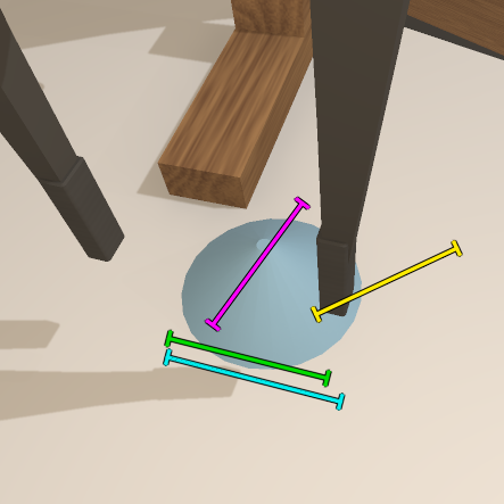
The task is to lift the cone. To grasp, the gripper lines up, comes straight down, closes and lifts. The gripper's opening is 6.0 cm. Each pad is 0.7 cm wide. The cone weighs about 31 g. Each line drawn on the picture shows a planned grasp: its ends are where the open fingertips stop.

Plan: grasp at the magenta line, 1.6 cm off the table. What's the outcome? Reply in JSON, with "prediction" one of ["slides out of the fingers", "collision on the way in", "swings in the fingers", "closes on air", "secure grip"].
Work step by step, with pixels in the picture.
Open fingertips: (212, 324) and (302, 203)
Way in: clear.
The fingers overlap it by 1.0 cm from their tips.
They meet a corner or a slope.
That's too steep for friction to hold.
Answer: {"prediction": "slides out of the fingers"}
